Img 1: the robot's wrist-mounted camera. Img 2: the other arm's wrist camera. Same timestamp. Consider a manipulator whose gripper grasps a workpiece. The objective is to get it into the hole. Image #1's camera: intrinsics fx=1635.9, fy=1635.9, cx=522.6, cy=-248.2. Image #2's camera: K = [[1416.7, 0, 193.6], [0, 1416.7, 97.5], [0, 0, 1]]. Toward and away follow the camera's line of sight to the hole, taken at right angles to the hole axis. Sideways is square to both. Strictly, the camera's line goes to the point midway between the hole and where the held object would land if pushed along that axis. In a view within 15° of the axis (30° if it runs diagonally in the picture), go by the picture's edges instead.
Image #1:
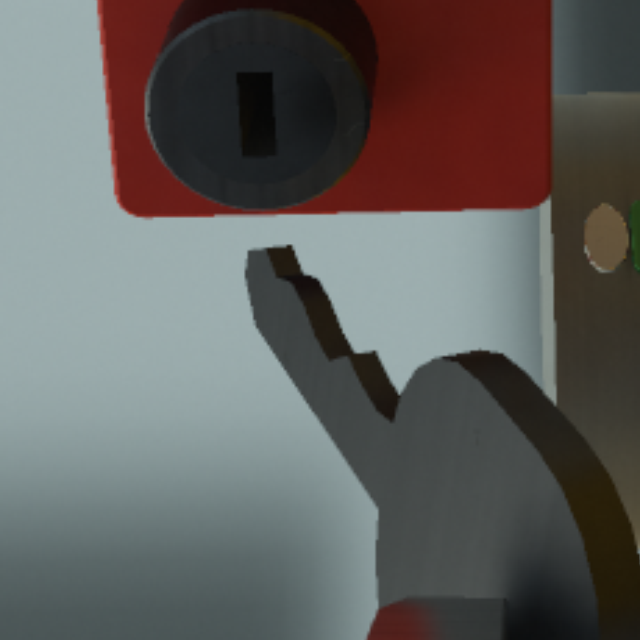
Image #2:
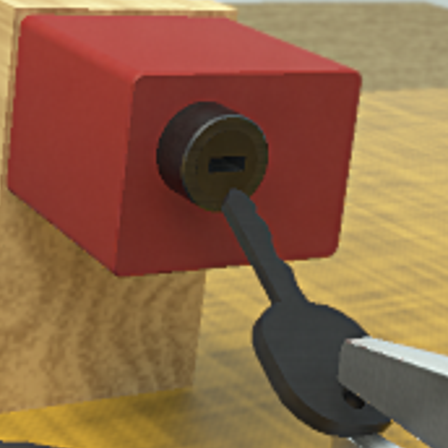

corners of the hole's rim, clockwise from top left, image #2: [209, 157], [245, 155], [243, 170], [207, 172]
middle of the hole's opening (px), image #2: [226, 164]
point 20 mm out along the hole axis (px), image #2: [288, 199]
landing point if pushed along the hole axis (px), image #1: [277, 176]
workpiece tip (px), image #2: [232, 193]
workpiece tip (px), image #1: [259, 261]
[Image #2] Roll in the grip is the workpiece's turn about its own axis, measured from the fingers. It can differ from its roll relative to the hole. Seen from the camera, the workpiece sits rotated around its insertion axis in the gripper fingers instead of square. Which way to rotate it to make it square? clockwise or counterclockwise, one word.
counterclockwise
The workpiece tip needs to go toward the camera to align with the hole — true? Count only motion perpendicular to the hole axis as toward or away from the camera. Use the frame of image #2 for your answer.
no
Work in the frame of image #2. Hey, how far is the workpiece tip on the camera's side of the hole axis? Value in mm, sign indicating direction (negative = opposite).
4.5
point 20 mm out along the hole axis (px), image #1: [219, 258]
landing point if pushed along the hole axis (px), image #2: [198, 173]
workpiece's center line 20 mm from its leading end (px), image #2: [281, 283]
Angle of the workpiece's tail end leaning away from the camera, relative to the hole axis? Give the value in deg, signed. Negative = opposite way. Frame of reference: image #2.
14
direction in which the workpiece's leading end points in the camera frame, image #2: [-0.38, -0.68, 0.62]
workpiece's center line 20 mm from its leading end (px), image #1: [371, 417]
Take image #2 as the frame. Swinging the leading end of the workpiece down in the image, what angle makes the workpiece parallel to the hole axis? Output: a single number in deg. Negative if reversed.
25
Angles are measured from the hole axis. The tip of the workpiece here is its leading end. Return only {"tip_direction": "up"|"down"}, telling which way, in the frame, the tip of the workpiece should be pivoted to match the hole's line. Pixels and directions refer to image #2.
{"tip_direction": "down"}
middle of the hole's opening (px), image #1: [257, 114]
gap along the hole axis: 11.8 mm
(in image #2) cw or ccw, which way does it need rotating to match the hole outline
ccw
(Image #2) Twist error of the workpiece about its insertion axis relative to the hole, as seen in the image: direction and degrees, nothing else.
clockwise 11°
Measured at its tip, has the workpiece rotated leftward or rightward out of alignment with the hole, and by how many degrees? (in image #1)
Leftward, 27°
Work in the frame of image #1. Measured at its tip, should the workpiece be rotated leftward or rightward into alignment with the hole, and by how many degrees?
Rightward, 27°
